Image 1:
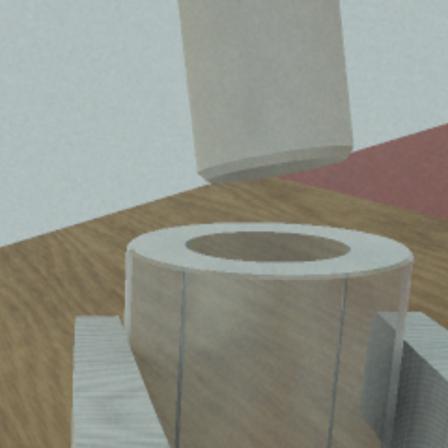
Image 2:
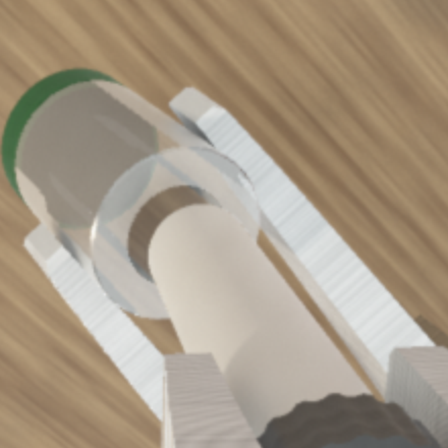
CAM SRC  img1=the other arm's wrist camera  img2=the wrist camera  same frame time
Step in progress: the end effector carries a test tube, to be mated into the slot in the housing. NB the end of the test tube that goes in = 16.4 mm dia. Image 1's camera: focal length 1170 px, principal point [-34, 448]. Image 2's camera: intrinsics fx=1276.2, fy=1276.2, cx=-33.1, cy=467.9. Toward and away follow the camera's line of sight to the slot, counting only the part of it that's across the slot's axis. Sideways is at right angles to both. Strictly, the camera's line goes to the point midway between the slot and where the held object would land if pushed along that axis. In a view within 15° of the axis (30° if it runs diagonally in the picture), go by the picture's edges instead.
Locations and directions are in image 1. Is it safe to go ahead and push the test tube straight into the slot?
Not yet. Tilt the test tube's tail end 10 degrees right and 12 degrees to the near side, pivoting on its leading end. Then slide it straight in.
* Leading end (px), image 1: [275, 170]
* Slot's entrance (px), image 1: [266, 246]
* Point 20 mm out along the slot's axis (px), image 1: [280, 55]
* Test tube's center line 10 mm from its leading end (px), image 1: [265, 76]
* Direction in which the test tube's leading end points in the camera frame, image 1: [0.14, 0.98, 0.11]
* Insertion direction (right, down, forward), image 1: [0.02, 0.94, 0.35]
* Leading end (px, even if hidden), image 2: [197, 252]
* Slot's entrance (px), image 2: [176, 236]
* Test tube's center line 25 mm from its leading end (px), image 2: [223, 295]
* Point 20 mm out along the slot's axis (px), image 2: [225, 279]
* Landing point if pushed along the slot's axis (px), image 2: [178, 235]
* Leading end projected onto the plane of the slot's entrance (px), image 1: [269, 246]
